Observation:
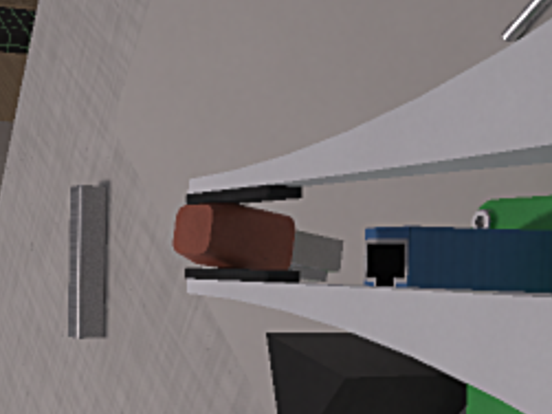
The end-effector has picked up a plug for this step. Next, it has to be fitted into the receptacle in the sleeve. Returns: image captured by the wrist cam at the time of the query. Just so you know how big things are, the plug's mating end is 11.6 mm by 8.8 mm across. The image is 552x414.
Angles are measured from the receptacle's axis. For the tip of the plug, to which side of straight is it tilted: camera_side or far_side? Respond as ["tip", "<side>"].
["tip", "far_side"]

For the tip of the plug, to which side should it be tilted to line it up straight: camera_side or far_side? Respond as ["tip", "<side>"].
["tip", "camera_side"]

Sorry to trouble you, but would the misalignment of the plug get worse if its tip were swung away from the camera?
Yes

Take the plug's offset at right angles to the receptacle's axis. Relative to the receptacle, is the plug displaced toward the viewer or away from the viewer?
Away from the viewer

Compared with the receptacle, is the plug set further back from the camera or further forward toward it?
Further back

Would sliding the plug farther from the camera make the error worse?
Yes

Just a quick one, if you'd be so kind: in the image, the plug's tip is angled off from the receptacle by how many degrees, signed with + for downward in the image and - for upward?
+7°

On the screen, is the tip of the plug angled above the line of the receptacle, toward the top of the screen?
No

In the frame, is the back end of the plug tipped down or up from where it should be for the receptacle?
up
